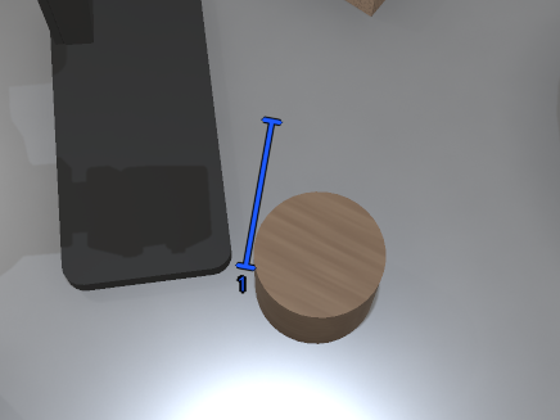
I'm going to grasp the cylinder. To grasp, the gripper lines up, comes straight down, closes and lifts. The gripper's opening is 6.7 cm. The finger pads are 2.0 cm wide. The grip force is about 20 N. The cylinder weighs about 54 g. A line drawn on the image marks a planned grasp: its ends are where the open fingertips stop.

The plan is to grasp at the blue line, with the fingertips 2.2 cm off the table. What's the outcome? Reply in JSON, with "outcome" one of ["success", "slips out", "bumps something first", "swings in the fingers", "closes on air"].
{"outcome": "bumps something first"}
